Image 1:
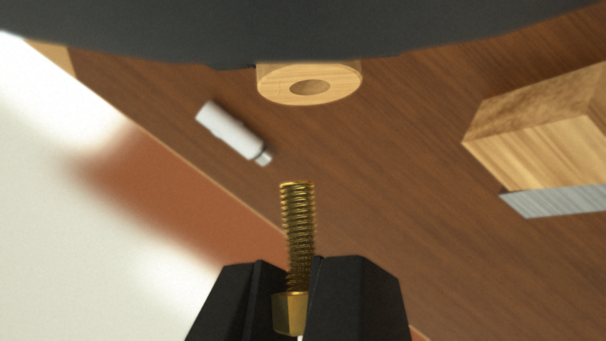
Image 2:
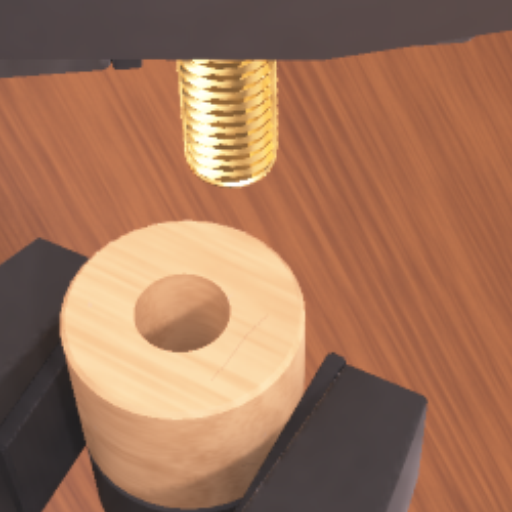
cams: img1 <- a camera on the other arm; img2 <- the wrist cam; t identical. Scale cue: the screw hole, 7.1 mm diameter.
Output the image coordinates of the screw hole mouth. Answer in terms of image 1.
(309, 87)
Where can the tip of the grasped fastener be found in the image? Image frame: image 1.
(296, 183)
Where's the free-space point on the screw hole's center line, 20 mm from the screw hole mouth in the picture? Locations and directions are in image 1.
(319, 203)
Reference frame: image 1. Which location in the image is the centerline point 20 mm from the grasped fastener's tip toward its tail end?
(305, 305)
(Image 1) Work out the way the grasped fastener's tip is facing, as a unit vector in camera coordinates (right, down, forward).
[-0.07, -0.98, 0.19]
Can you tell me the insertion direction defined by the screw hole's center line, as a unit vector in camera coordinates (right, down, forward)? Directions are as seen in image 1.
[-0.07, -0.98, 0.19]
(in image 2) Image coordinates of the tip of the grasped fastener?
(231, 155)
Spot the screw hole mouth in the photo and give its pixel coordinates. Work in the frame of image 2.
(182, 312)
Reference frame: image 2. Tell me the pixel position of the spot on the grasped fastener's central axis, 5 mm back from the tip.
(228, 98)
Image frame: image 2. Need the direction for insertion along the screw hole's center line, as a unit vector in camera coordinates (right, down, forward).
[0.03, 0.53, 0.85]
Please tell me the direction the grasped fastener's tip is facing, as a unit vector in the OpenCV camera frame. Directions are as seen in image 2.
[0.03, 0.53, 0.85]
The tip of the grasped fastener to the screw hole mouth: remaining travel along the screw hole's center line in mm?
16 mm
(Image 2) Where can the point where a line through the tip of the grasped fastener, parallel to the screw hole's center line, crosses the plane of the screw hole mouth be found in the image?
(240, 305)
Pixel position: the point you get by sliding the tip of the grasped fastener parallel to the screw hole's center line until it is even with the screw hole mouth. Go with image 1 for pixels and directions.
(290, 94)
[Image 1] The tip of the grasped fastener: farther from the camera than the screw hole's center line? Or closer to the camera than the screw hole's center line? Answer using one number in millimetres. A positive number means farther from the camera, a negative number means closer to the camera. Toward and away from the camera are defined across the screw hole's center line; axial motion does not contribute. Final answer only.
2
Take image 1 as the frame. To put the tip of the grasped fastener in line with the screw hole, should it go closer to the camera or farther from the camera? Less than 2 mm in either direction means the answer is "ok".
Closer
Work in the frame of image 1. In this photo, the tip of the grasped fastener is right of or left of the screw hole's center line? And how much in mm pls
Left, 3 mm
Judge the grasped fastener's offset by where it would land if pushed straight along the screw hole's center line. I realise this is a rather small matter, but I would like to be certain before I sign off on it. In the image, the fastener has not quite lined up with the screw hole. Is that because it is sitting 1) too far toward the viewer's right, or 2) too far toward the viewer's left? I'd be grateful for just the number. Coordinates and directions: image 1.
2
